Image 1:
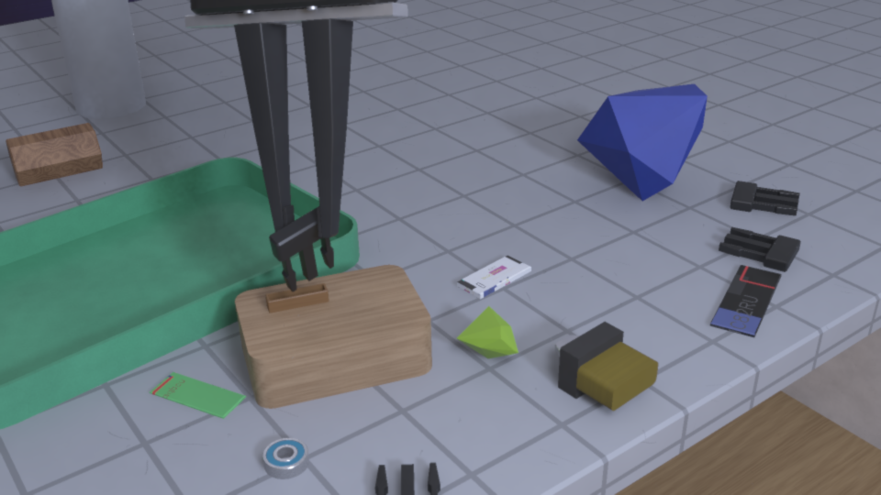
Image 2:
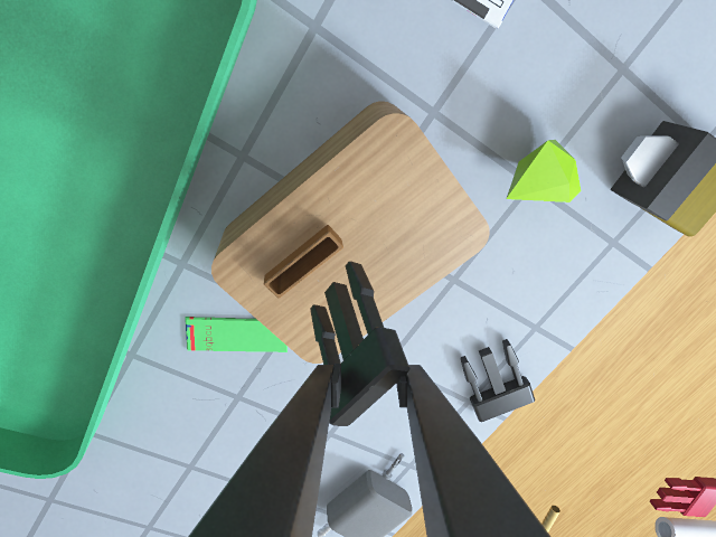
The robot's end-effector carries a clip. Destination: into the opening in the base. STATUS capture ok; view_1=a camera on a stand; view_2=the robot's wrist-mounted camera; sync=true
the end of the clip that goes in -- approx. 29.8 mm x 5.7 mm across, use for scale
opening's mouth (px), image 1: (296, 292)
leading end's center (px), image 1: (310, 275)
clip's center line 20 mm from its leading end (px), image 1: (306, 253)
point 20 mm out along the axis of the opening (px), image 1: (293, 260)
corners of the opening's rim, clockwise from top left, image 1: (267, 294), (323, 284), (325, 289), (269, 300)
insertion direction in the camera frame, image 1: [0.02, 0.86, 0.50]
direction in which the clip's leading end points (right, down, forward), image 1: [0.00, 0.60, 0.80]
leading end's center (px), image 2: (335, 287)
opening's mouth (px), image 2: (303, 266)
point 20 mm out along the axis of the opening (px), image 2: (303, 292)
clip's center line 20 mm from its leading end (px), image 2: (348, 333)
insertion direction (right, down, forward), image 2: [-0.11, -0.45, 0.89]
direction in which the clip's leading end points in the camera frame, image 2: [-0.25, -0.72, 0.65]
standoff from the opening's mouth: 13.9 mm
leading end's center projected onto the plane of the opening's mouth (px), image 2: (332, 270)
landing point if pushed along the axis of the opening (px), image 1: (313, 297)

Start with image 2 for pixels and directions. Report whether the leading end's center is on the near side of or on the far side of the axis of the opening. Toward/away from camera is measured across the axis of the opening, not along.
far side

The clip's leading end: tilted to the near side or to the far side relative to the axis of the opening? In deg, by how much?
near side, 21 degrees

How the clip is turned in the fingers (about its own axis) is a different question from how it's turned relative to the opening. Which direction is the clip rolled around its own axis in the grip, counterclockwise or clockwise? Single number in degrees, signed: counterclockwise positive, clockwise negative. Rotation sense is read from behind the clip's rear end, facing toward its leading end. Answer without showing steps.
-36

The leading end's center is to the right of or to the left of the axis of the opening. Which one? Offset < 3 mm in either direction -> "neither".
right

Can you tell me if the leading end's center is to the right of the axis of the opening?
yes

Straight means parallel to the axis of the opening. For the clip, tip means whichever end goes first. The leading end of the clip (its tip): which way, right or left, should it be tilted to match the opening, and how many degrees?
Right, 8°

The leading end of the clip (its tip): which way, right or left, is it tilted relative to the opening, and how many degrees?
Left, 8°

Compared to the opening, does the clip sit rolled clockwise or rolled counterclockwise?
counterclockwise

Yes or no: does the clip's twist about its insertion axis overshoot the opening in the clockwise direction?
No
